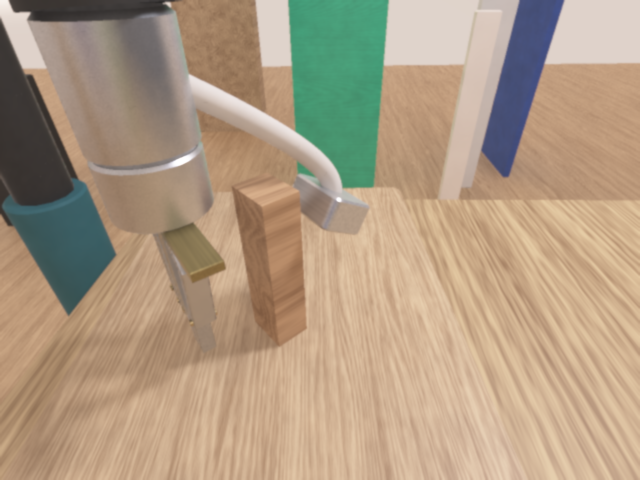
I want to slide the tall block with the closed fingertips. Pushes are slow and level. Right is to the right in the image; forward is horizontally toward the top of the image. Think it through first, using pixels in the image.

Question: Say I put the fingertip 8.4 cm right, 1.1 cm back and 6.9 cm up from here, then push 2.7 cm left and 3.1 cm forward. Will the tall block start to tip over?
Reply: Center of mass: (273, 266)
Path: (314, 281) to (275, 251)
The push is 8.0 cm up, and the edge of the base is 1.7 cm past the center of mass.
Tipping takes table friction over about 0.2, and most tables have more.
Answer: Yes
